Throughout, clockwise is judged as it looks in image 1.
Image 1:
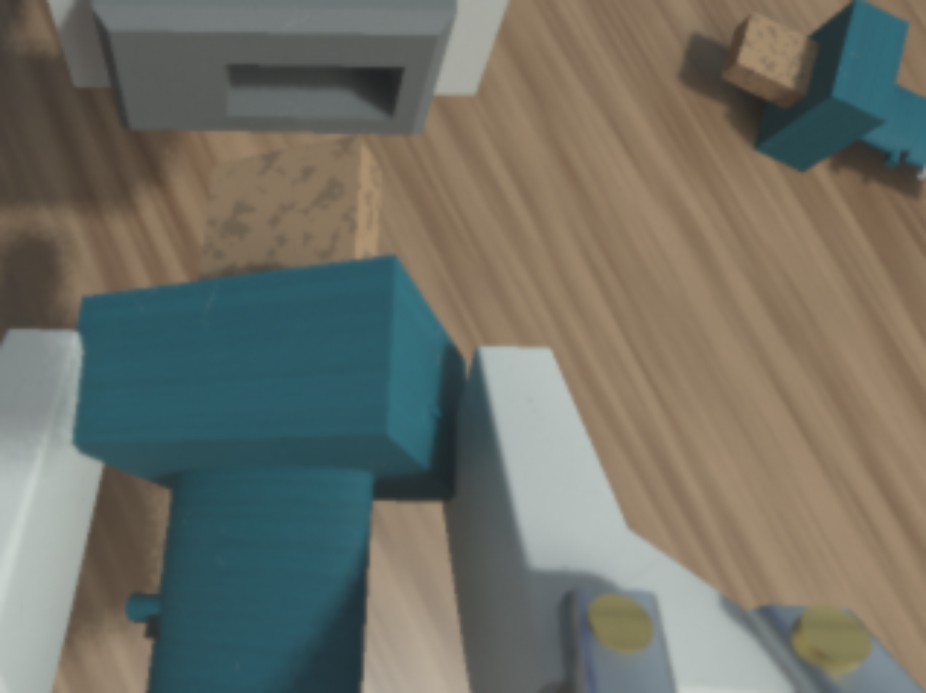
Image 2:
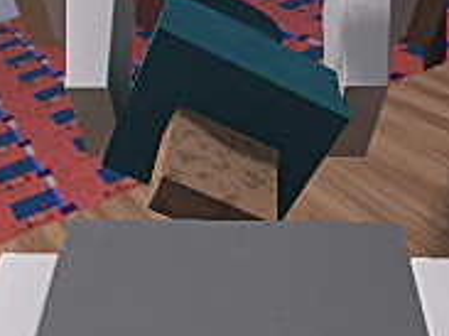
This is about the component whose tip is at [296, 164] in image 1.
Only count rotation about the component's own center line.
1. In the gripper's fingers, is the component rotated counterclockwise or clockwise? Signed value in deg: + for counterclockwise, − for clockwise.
25.5
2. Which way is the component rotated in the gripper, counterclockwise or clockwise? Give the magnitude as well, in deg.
25.5° counterclockwise
